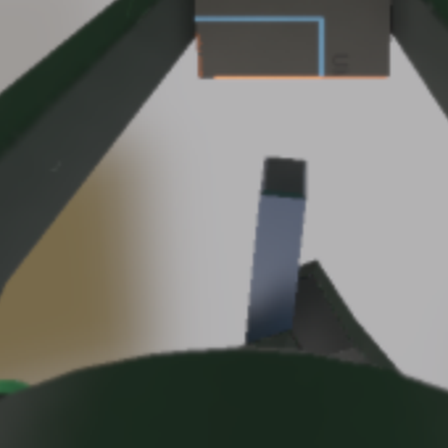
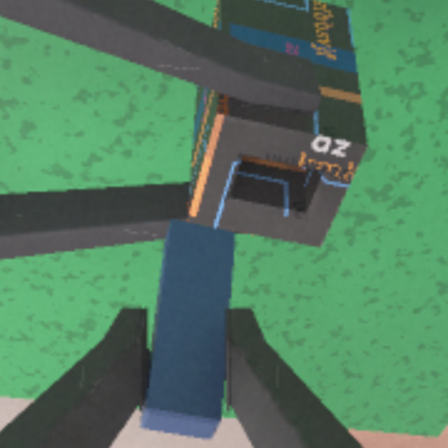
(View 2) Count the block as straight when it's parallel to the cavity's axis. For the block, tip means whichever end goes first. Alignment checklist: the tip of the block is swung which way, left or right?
right

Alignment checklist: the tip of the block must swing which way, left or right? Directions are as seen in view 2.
left

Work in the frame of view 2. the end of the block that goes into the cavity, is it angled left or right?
right

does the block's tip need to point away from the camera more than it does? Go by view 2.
yes

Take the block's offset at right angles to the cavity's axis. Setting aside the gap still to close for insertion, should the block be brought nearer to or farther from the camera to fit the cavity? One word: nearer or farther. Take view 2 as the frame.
farther

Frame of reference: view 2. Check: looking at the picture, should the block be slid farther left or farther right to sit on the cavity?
Farther right

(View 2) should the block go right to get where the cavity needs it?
yes

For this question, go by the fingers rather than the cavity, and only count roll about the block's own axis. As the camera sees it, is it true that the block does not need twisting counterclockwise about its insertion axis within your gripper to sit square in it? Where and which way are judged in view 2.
No

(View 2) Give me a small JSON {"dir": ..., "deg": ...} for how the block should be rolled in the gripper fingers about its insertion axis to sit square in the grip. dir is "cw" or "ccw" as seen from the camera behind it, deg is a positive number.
{"dir": "ccw", "deg": 12.6}

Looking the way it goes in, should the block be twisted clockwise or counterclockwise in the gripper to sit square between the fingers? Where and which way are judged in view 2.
It should be twisted counterclockwise in the gripper.
